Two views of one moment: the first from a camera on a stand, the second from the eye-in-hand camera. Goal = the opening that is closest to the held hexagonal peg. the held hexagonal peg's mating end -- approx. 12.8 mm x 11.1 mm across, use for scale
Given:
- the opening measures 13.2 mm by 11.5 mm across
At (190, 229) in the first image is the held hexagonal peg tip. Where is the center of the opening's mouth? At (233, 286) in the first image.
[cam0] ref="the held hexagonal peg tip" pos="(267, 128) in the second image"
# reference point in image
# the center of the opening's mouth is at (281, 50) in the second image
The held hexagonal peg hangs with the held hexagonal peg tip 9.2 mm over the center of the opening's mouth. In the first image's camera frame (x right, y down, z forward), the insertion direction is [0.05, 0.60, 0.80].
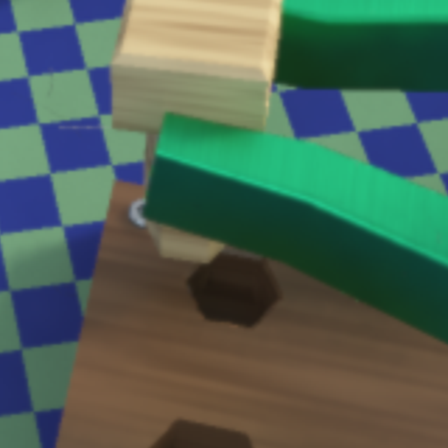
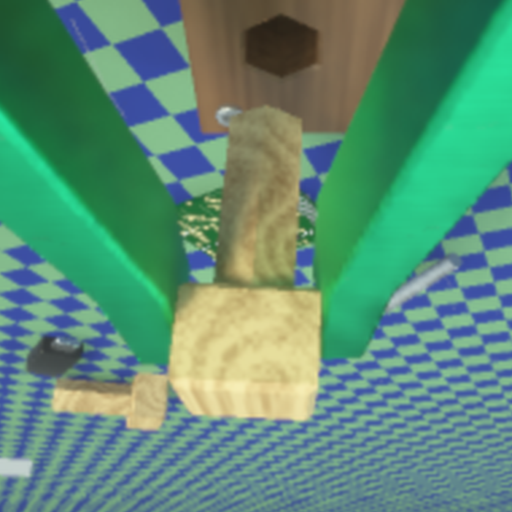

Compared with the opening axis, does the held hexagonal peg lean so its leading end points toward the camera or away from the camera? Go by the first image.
Toward
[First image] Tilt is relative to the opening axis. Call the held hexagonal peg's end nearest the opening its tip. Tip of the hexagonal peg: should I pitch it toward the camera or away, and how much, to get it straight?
Away, 3°
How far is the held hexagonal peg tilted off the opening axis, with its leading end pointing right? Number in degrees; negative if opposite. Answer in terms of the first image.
5
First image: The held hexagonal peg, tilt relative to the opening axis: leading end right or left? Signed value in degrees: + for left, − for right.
-5
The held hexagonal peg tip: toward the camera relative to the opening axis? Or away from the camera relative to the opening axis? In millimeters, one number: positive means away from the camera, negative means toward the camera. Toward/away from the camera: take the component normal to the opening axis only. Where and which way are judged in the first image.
1.9
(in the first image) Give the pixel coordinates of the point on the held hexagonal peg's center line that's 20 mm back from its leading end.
(194, 138)
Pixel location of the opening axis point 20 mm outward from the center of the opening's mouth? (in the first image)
(252, 211)
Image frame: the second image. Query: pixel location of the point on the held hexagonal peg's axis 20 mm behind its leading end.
(258, 242)
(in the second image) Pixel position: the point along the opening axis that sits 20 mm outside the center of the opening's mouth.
(281, 153)
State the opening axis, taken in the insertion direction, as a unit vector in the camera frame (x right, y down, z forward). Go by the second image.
[-0.01, -0.86, 0.50]
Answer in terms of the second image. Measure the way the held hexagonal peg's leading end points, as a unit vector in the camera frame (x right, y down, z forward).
[0.04, -0.90, 0.43]
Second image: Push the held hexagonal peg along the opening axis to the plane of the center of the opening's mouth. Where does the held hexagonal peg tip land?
(267, 84)
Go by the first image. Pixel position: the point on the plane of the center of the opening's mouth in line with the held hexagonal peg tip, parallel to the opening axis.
(183, 263)
